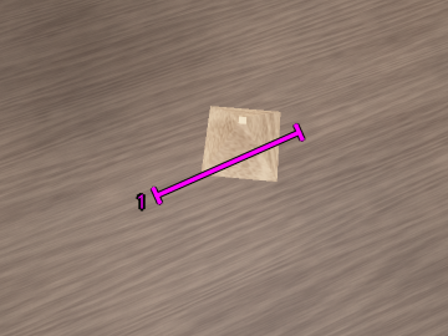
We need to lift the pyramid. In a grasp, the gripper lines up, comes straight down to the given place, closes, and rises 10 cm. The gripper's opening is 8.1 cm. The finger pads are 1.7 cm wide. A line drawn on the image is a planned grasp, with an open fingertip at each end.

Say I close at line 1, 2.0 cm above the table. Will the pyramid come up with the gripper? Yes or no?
No
